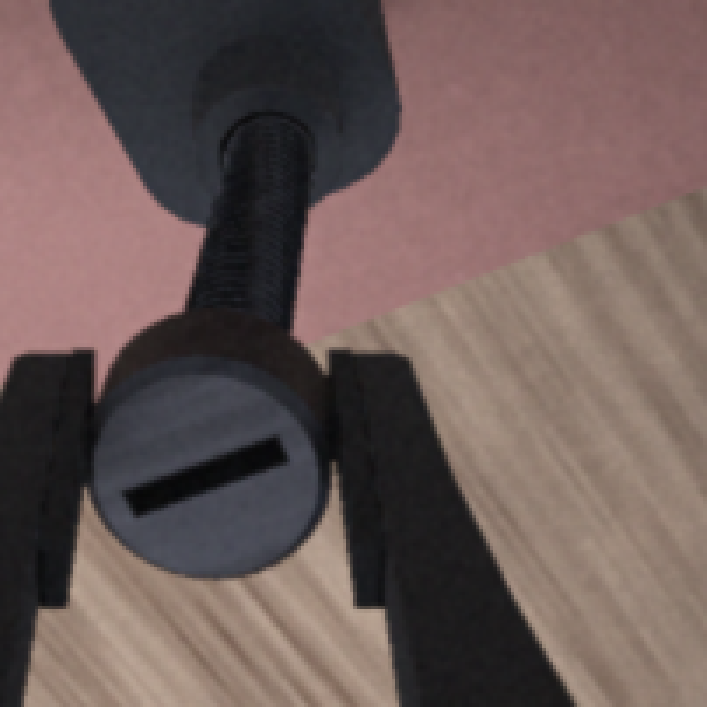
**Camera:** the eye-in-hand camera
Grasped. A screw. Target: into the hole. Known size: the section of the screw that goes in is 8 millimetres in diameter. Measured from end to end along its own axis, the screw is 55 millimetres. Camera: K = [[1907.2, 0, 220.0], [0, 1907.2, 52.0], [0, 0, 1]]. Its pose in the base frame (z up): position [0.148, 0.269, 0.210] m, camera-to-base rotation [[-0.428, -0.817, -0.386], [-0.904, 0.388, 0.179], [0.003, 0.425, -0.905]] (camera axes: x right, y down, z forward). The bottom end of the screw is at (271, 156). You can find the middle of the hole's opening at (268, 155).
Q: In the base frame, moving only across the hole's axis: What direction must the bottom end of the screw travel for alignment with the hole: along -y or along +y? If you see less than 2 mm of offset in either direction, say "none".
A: none
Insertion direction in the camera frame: [0.00, -0.43, 0.91]
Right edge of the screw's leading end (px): (315, 155)
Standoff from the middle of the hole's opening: 5 mm
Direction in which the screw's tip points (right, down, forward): [0.10, -0.30, 0.95]
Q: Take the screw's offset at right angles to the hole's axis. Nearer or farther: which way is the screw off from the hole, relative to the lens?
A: Nearer
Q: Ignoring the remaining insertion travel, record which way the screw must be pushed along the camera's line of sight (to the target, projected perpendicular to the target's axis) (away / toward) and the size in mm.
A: Away, 3 mm
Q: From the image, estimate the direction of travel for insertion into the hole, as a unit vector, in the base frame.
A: [0.00, 0.00, -1.00]
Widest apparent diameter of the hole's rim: 100 px
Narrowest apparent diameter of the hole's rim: 88 px
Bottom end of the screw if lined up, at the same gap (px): (270, 184)
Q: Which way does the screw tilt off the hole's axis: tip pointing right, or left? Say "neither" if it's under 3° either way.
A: Right
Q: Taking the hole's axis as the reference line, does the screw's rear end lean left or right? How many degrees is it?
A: 5.3° left
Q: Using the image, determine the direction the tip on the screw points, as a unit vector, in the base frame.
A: [-0.16, -0.03, -0.99]
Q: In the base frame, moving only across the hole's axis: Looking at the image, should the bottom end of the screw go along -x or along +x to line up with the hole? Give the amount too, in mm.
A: 2 mm -x
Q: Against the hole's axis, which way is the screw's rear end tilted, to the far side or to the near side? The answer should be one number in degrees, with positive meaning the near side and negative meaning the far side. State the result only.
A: 8.1
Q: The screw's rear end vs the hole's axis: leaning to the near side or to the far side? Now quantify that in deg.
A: 8.1° to the near side
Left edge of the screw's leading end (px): (228, 157)
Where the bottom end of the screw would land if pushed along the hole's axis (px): (270, 128)
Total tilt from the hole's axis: 9.7°
